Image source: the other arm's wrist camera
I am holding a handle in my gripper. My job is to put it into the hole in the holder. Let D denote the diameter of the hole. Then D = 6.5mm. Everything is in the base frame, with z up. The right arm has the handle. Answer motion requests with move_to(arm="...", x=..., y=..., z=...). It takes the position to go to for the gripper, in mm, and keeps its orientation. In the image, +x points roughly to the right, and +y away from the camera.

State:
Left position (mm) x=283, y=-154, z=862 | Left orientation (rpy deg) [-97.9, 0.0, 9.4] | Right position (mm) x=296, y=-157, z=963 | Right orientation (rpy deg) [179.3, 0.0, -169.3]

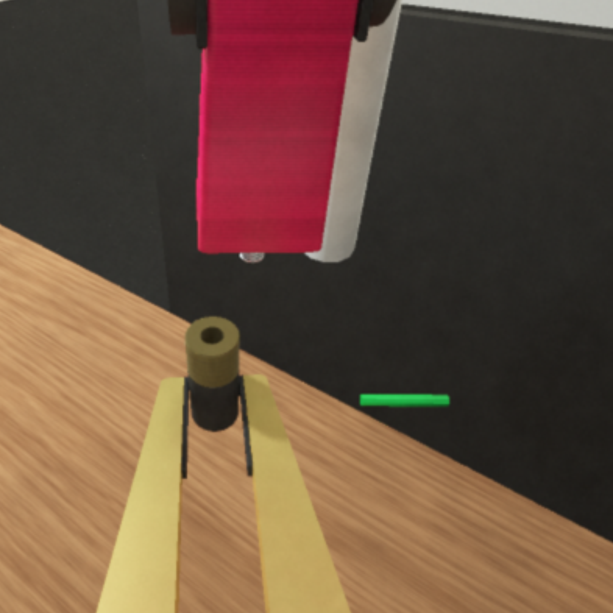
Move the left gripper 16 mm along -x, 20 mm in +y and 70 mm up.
move_to(arm="left", x=267, y=-134, z=932)

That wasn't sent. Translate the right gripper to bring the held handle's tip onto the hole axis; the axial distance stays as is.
move_to(arm="right", x=286, y=-158, z=963)

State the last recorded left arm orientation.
[-97.9, 0.0, 9.4]
